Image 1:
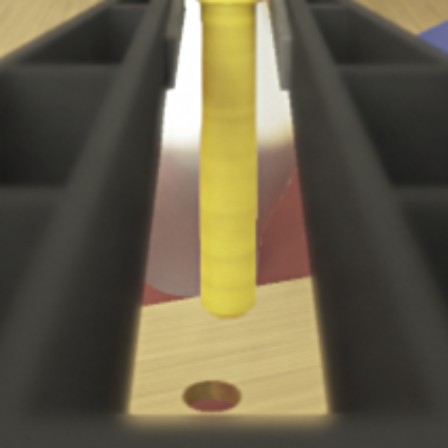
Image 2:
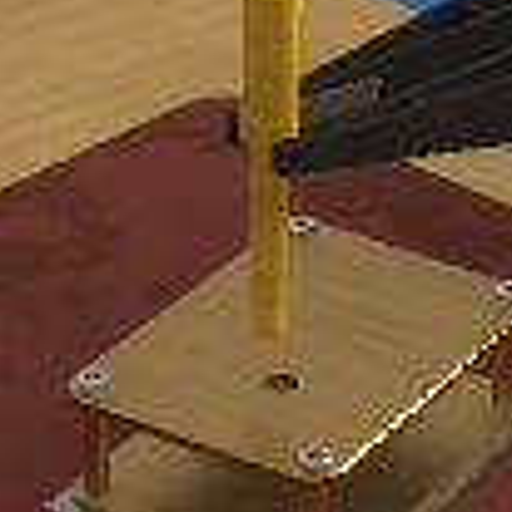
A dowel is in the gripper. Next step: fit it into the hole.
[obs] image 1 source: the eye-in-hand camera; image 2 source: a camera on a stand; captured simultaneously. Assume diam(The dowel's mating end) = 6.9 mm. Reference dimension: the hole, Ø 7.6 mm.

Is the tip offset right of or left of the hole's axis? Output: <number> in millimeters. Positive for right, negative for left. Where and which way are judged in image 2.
-2.5
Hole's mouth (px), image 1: (212, 396)
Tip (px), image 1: (228, 311)
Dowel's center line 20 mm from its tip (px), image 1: (228, 159)
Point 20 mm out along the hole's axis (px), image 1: (212, 247)
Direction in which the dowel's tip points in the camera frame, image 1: [0.00, 0.98, 0.20]
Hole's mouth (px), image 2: (279, 383)
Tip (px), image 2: (267, 332)
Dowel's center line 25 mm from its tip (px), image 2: (269, 216)
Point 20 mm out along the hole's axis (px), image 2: (281, 292)
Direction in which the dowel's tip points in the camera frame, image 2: [-0.03, 0.74, 0.67]
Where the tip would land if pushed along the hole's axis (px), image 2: (267, 381)
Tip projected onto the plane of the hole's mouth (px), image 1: (227, 389)
